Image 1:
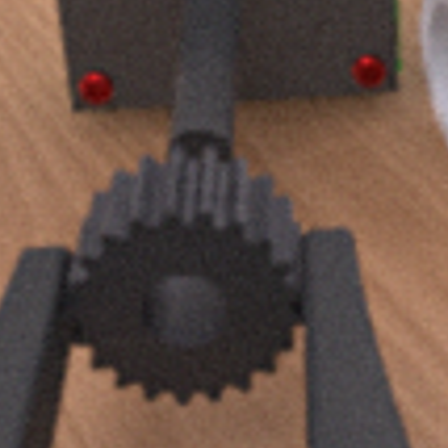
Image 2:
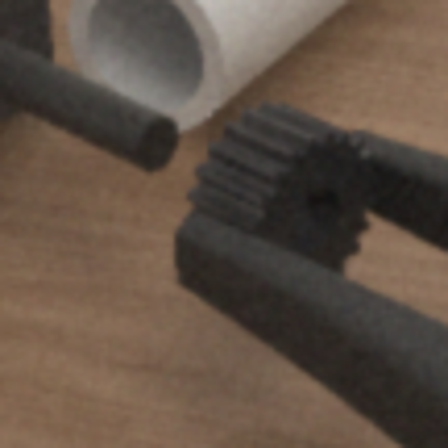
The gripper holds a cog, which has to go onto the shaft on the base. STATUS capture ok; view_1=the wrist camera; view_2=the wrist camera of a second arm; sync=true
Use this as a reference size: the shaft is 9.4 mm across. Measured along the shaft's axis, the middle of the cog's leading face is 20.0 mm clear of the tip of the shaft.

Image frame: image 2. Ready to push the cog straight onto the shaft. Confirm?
Yes. It's lined up and straight, so slide it straight on.
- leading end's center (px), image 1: [191, 242]
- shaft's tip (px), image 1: [199, 158]
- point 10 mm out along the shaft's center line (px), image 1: [196, 198]
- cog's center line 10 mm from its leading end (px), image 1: [186, 292]
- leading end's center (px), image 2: [249, 188]
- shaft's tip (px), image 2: [158, 144]
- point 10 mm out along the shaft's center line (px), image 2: [202, 166]
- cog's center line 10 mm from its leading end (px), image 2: [297, 212]
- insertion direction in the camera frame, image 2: [-0.70, -0.29, 0.65]
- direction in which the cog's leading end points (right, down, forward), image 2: [-0.70, -0.29, 0.65]
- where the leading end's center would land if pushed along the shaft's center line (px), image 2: [158, 144]
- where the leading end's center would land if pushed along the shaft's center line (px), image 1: [199, 158]
